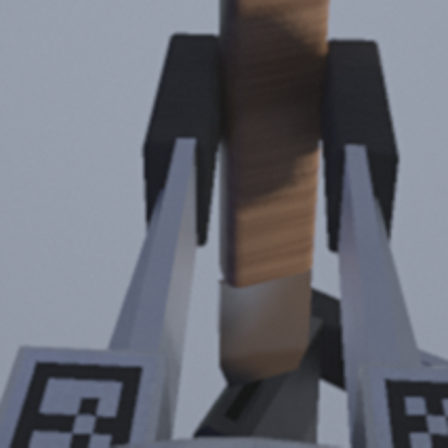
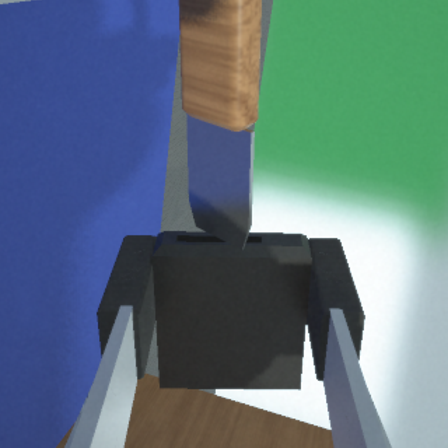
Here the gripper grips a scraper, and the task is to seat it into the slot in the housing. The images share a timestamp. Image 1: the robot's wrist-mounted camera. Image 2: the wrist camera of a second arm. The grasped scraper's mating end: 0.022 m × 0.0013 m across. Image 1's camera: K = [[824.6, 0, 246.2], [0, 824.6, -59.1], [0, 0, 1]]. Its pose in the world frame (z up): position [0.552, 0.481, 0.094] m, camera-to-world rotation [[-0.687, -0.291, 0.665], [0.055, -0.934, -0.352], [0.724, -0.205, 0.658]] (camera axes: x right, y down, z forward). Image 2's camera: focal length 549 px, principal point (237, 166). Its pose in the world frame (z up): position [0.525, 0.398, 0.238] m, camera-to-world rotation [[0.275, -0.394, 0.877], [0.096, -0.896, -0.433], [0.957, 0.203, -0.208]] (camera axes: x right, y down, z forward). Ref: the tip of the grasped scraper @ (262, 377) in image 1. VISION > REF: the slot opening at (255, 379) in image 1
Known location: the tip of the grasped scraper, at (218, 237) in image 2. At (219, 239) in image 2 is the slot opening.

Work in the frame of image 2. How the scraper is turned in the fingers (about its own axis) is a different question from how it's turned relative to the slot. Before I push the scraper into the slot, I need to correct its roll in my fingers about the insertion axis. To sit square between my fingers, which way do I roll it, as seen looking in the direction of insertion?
Clockwise

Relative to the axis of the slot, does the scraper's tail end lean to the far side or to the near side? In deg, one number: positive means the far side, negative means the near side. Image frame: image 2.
-1

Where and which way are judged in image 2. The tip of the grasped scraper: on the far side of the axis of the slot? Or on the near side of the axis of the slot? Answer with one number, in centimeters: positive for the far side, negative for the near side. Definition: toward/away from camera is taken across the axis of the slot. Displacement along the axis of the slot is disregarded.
-0.20

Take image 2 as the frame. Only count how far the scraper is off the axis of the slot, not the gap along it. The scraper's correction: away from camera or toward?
Away from the camera.

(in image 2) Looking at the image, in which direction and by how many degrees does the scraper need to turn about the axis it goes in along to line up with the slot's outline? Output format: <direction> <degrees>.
counterclockwise 41

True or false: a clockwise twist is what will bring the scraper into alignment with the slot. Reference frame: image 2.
False

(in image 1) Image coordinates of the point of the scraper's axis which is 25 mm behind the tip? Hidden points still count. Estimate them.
(265, 301)

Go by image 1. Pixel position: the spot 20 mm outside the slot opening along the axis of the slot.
(255, 318)

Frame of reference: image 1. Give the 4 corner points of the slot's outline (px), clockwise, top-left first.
(273, 339), (285, 345), (235, 422), (223, 415)

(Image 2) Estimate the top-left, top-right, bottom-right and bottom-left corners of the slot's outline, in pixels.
(177, 235), (261, 236), (261, 242), (175, 241)

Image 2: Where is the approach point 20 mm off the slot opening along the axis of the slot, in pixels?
(219, 175)

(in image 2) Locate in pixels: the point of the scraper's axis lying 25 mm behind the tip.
(219, 155)

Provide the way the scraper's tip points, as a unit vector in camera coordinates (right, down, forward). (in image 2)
[-0.02, 0.90, 0.43]

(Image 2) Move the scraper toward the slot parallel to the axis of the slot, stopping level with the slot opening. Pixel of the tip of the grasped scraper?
(218, 242)

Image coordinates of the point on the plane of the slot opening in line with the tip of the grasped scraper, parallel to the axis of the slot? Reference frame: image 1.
(262, 382)

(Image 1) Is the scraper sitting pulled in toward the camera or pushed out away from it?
Pulled in toward the camera, 1.0 mm.

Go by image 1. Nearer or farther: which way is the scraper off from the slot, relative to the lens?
Nearer
